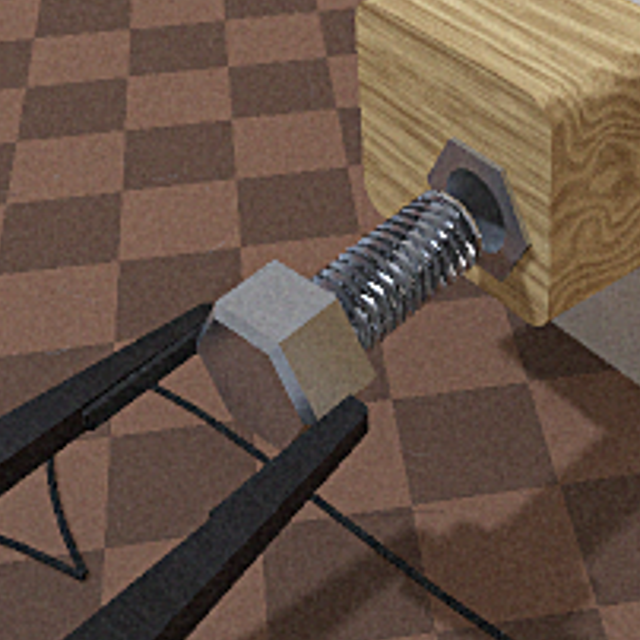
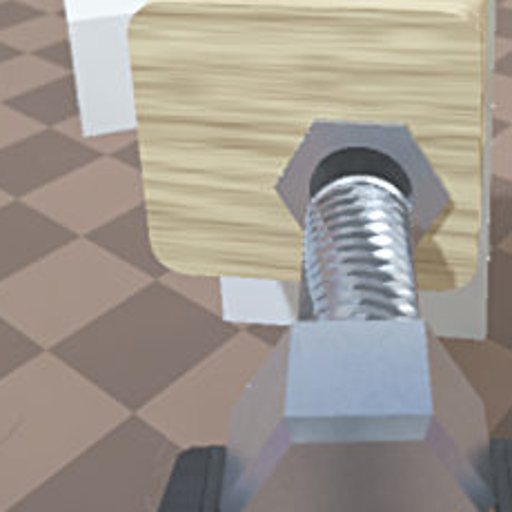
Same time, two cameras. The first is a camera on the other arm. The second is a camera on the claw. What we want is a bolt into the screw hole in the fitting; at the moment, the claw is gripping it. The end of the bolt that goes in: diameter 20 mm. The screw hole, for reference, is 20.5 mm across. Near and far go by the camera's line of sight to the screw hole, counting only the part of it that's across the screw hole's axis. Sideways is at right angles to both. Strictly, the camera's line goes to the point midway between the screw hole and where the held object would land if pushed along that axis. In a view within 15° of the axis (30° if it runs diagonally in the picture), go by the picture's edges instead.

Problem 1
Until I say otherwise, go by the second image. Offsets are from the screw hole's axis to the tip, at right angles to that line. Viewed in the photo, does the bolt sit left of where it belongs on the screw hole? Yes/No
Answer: No
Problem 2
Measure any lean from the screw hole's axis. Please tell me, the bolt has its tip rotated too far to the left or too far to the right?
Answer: Too far to the left.
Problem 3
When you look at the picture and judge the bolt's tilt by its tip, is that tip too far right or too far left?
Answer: The tip is too far left.
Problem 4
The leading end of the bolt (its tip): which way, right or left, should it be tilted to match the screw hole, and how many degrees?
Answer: Right, 9°
